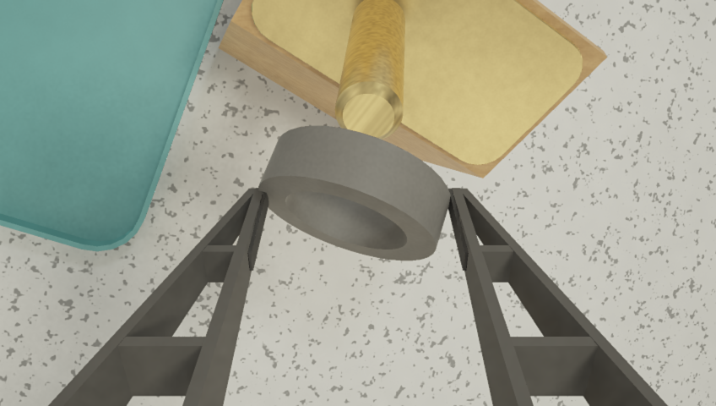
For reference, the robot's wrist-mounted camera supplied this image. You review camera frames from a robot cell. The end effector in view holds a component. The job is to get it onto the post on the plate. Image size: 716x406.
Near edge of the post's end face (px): (370, 93)
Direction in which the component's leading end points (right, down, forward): [0.32, -0.88, 0.35]
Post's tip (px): (368, 116)
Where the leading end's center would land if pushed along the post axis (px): (366, 135)

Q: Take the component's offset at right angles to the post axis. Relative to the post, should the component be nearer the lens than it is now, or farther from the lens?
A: Nearer
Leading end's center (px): (362, 175)

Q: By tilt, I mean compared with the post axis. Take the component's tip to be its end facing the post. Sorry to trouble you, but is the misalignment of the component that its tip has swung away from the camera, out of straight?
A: No

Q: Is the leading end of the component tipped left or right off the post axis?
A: Right
